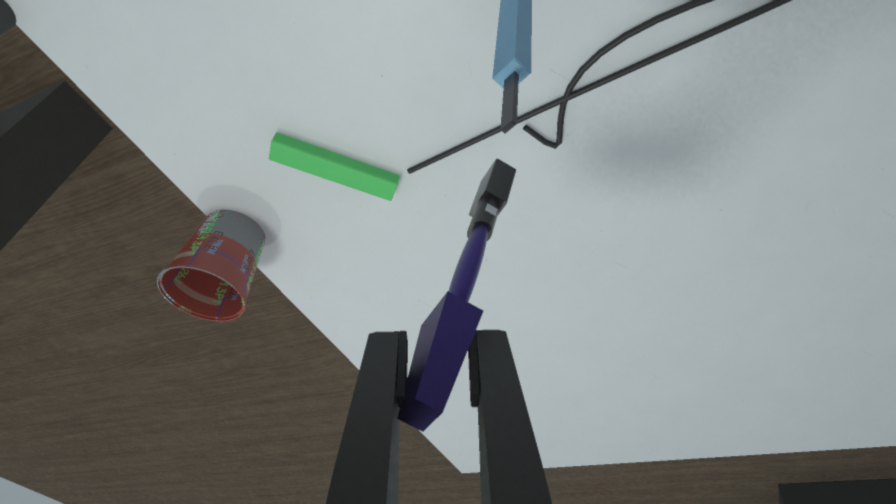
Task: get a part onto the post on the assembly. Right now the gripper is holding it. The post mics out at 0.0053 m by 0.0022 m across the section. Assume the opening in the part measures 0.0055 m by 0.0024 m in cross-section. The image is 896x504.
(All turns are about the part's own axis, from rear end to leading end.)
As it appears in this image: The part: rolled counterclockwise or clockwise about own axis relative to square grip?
Clockwise
